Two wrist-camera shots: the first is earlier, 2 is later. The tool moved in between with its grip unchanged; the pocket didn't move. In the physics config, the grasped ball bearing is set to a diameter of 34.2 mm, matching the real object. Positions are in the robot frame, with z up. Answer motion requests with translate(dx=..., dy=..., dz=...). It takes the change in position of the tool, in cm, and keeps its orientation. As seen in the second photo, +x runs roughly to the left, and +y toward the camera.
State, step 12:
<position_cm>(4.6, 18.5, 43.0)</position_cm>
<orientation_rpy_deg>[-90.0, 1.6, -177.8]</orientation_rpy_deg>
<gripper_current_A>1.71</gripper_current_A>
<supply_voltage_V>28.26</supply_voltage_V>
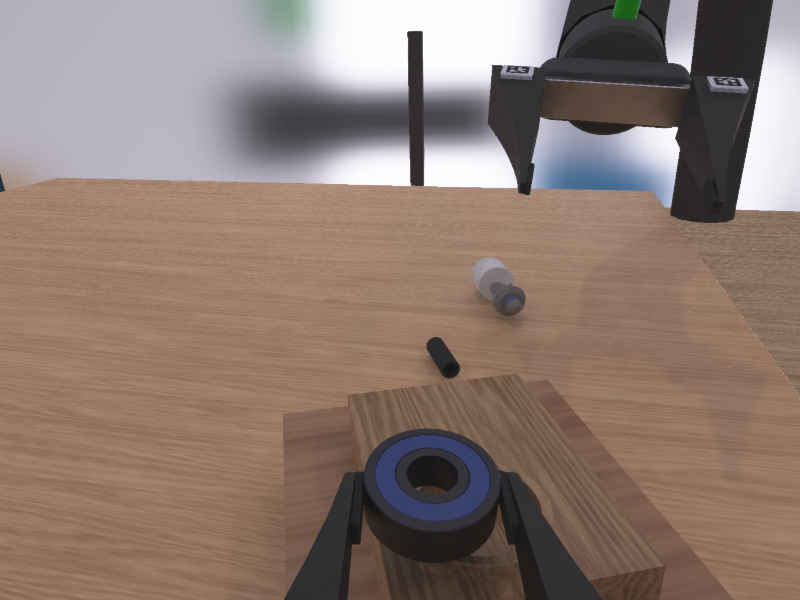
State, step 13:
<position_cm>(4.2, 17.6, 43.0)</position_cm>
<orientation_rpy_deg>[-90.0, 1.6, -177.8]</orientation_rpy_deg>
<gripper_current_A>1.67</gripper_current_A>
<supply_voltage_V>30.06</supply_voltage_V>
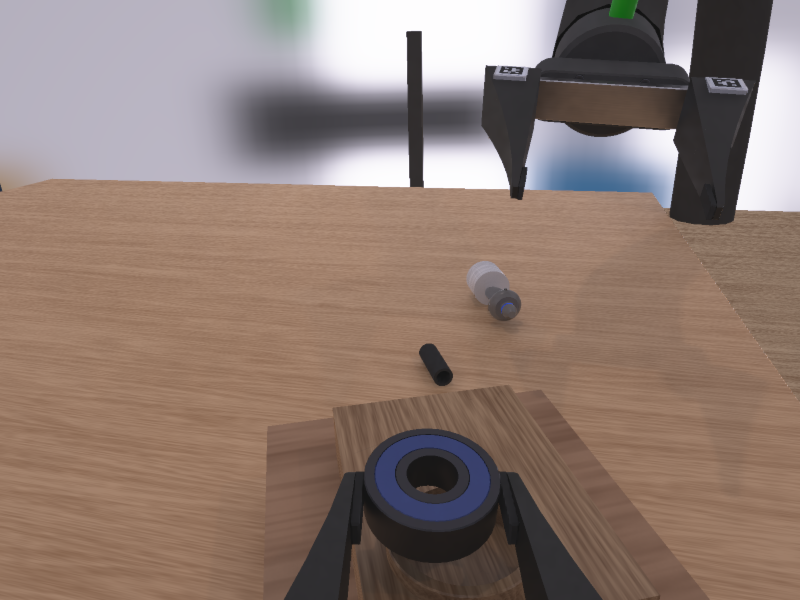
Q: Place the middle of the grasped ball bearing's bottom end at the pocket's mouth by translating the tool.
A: translate(dx=-0.9, dy=-0.1, dz=-0.9)
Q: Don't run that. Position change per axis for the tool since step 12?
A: (-0.4, -0.9, 0.0)
